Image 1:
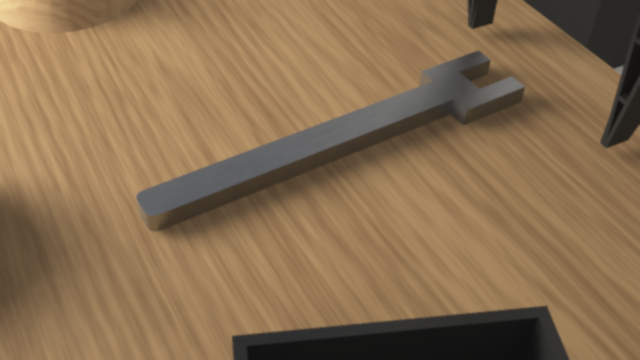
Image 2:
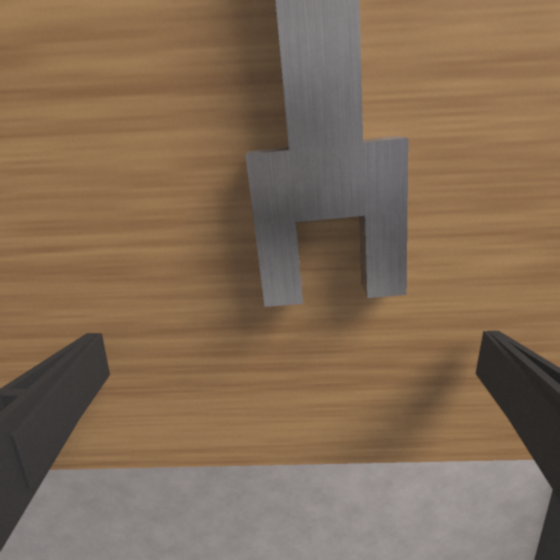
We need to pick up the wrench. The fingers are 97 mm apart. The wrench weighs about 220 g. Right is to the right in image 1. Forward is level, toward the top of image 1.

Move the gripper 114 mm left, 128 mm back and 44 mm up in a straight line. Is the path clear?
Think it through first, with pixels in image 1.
Path of the gripper's tip: (541, 78) to (299, 199)
Height above the table: 5 mm to 48 mm
Nothing is in the way.
Answer: Yes
